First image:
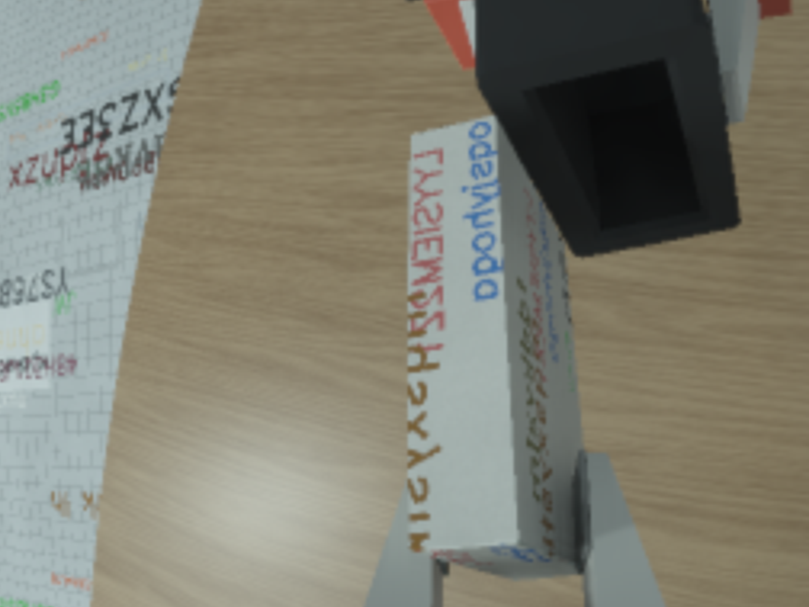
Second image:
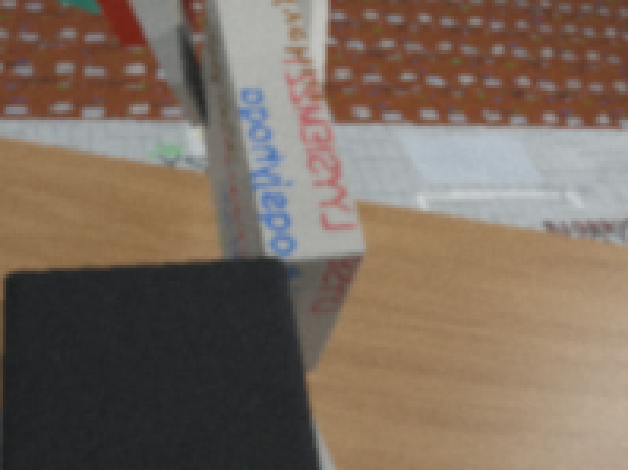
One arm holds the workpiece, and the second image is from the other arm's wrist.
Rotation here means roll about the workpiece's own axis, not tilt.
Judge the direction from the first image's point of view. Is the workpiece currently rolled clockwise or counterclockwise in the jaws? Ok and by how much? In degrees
17° counterclockwise
